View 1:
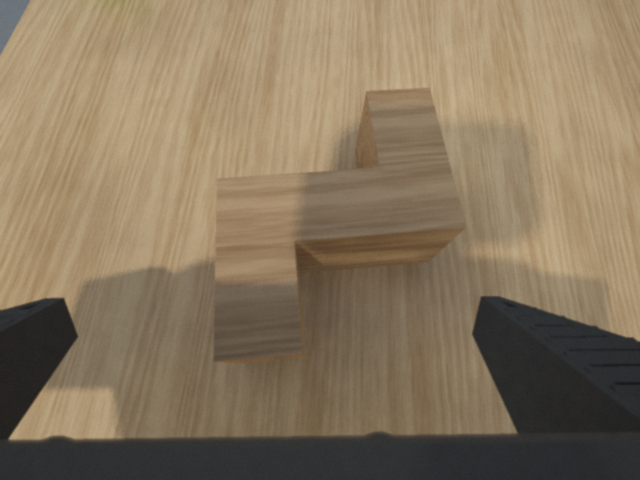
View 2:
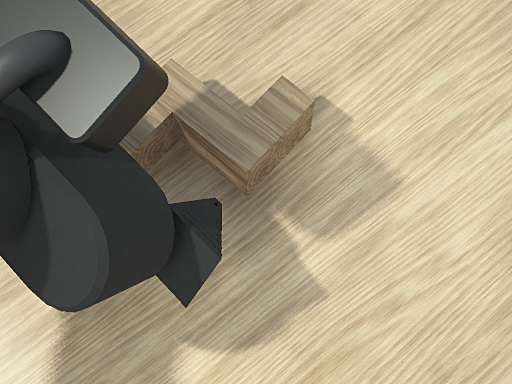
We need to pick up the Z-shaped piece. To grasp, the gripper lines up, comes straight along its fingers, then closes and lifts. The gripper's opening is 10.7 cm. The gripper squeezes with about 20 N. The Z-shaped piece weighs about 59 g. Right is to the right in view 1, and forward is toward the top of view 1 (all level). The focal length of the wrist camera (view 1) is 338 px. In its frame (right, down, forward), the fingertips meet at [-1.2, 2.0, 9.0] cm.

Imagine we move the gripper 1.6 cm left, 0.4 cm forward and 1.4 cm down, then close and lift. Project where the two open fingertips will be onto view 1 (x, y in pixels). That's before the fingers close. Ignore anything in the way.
[54, 309] and [402, 307]

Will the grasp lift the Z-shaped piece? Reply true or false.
true
